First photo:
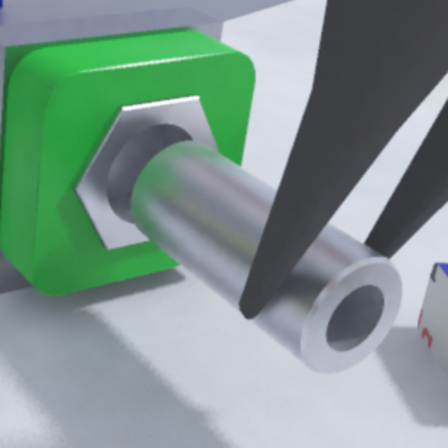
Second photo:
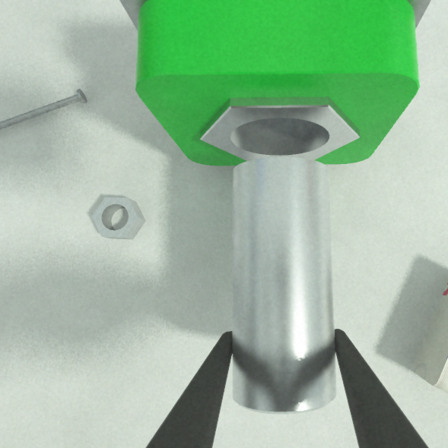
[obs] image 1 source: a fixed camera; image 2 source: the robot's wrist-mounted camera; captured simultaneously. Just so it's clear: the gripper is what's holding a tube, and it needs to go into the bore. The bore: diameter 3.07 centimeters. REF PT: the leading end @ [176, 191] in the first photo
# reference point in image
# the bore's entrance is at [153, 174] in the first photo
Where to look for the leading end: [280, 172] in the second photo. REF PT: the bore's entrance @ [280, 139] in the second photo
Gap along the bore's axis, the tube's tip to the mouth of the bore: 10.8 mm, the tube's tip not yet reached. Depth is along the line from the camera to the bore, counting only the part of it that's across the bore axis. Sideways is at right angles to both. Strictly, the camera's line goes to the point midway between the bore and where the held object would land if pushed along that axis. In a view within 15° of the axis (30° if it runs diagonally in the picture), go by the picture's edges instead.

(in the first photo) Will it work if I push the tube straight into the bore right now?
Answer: Yes. It's lined up and straight, so push it straight in.

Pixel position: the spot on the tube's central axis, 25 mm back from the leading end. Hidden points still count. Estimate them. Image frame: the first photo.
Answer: [235, 233]

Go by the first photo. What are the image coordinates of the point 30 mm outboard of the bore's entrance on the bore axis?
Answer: [220, 223]

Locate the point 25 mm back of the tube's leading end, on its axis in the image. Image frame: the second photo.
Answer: [282, 253]

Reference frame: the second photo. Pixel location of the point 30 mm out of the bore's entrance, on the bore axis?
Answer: [281, 234]

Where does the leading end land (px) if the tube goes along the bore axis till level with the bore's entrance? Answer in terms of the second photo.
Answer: [280, 139]

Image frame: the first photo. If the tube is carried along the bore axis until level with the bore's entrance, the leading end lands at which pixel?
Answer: [153, 174]
